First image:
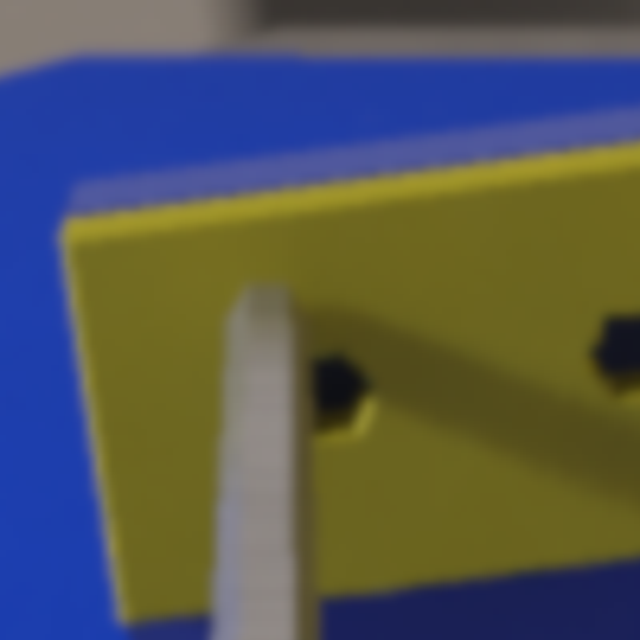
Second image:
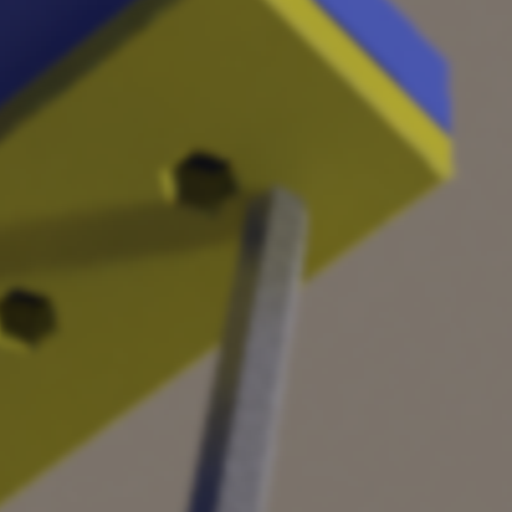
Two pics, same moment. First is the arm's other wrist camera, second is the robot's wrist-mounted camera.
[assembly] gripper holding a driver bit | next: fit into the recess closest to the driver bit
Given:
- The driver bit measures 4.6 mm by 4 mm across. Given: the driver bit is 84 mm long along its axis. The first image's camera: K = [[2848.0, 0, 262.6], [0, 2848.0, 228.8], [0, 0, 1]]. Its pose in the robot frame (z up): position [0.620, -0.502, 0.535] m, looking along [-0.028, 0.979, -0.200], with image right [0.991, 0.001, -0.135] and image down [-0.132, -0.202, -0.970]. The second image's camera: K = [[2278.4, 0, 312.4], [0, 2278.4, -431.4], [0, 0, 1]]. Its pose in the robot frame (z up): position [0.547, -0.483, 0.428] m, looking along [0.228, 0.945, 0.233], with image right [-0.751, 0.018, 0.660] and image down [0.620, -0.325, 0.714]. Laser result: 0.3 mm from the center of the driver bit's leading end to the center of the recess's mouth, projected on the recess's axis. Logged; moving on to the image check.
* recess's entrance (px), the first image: [327, 397]
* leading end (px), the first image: [268, 317]
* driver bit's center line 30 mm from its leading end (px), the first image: [267, 531]
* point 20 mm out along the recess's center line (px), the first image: [335, 500]
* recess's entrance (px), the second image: [201, 183]
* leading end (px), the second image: [278, 212]
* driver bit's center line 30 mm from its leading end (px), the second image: [233, 472]
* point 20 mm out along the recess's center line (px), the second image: [181, 367]
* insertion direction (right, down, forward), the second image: [0.02, -0.33, 0.95]
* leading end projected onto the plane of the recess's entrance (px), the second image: [278, 209]
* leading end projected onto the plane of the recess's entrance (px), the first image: [268, 316]

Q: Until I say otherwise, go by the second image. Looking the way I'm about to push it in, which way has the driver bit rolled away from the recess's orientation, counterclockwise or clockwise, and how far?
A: Clockwise, 8°.

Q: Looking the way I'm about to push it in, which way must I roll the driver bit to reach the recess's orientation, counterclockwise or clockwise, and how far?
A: Counterclockwise, 8°.

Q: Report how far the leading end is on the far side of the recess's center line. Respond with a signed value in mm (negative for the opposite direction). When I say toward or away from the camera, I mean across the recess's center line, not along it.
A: 1.7

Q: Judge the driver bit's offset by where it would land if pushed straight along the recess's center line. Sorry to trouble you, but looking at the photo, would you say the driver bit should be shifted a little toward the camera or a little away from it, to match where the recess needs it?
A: toward

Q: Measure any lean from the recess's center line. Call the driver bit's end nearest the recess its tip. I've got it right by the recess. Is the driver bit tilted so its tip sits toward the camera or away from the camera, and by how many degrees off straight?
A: Tip away from the camera, 5°

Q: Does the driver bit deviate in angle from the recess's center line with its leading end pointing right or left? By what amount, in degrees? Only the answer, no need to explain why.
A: right, 4°

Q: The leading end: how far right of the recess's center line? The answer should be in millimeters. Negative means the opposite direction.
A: 5.6

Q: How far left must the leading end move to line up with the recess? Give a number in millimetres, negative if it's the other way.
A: 5.6

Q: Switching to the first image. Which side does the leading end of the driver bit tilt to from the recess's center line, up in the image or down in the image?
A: up
